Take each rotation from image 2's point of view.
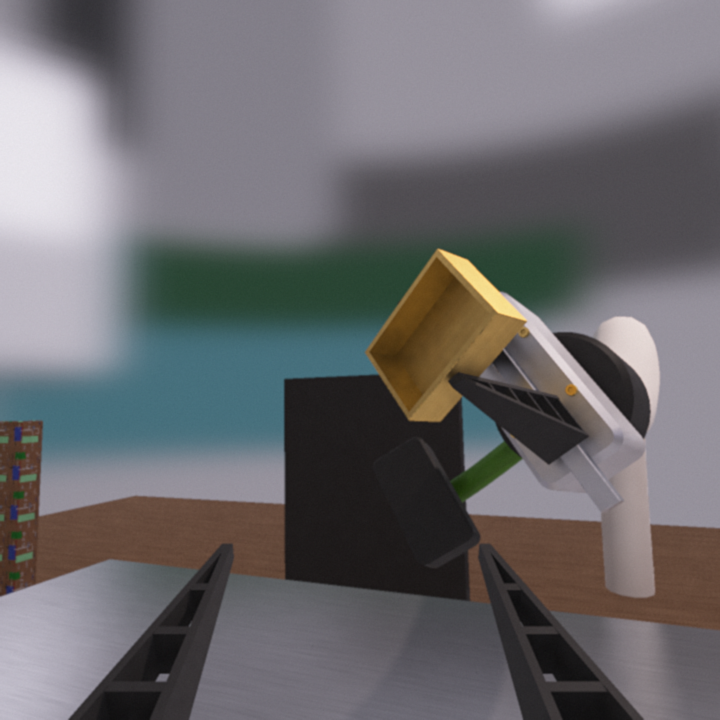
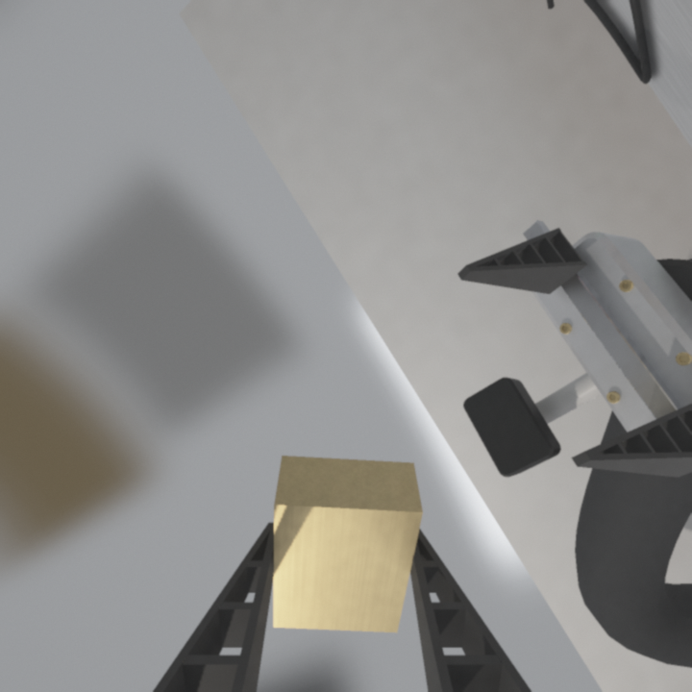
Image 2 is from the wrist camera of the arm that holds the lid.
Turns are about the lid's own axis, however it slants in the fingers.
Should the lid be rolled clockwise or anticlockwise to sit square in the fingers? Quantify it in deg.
anticlockwise, 4°
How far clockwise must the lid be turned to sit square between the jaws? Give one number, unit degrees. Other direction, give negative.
-4
